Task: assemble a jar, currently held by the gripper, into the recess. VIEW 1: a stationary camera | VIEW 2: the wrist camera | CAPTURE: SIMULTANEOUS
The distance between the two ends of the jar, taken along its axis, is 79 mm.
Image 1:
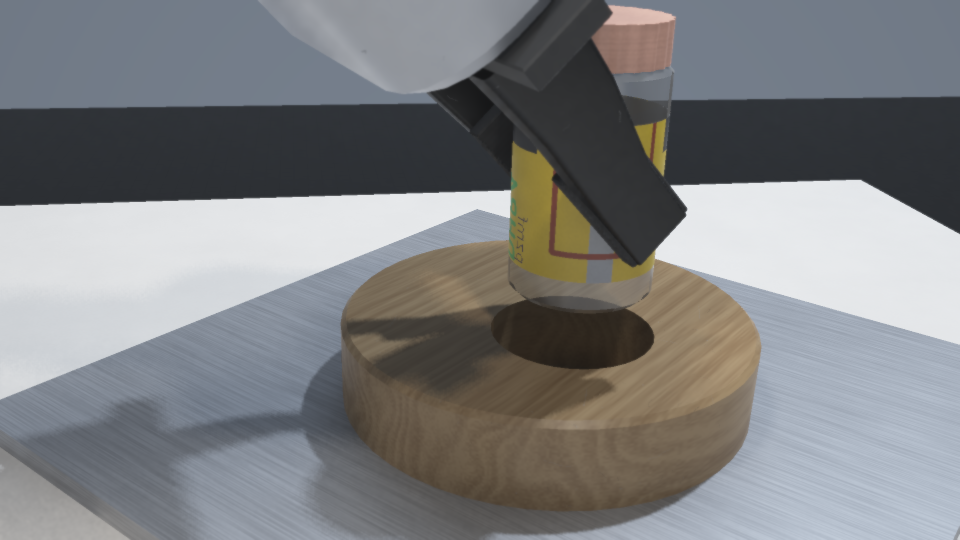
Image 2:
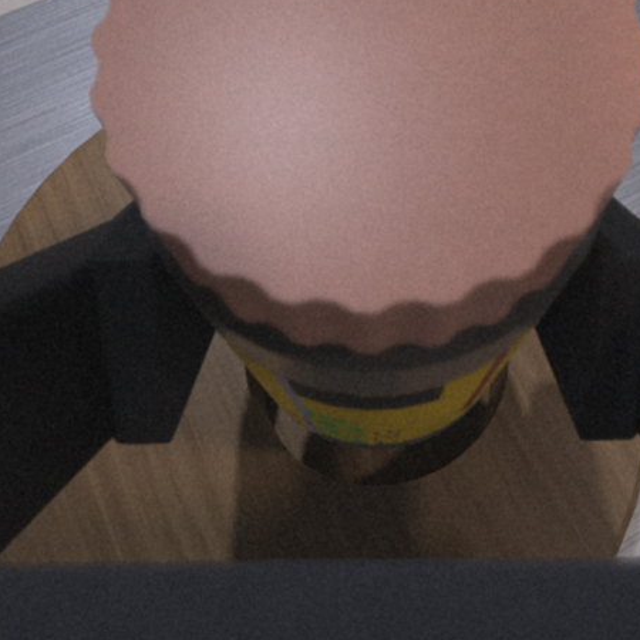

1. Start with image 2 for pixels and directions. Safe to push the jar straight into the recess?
Yes. It's lined up and straight, so guide it straight in.
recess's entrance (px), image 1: (572, 329)
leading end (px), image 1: (578, 285)
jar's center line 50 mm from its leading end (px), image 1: (590, 121)
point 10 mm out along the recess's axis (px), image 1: (574, 299)
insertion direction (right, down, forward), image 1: [-0.03, 0.92, 0.39]
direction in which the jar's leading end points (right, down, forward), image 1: [-0.03, 0.92, 0.38]
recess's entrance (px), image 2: (376, 345)
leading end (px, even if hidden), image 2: (376, 319)
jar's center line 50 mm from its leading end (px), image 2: (374, 201)
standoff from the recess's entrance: 14.5 mm
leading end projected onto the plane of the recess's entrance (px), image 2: (376, 339)
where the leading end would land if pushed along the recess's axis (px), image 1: (575, 328)
